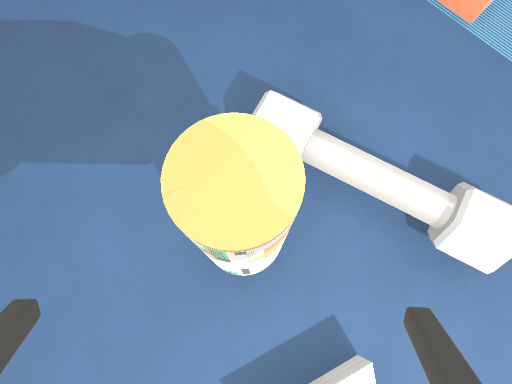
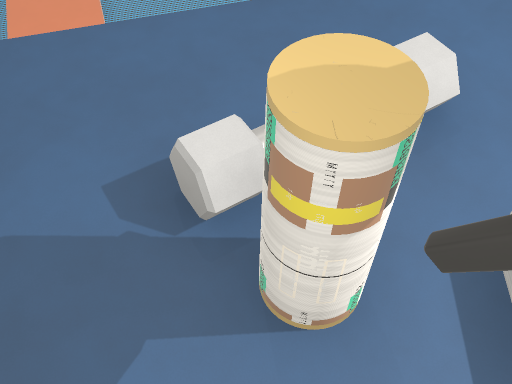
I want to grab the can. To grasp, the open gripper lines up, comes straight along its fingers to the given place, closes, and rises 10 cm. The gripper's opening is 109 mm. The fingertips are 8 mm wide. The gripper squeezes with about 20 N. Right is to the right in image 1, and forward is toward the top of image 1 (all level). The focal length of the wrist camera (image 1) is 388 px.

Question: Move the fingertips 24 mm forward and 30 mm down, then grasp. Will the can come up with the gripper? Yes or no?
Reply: No

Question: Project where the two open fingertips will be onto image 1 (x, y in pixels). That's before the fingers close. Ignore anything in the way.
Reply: [90, 243] and [370, 248]

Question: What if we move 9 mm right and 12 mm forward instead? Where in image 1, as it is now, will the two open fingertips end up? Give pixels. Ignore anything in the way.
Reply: [75, 265] and [430, 273]

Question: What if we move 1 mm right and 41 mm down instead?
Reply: [97, 306] and [370, 311]

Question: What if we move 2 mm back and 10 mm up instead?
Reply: [17, 317] and [419, 325]
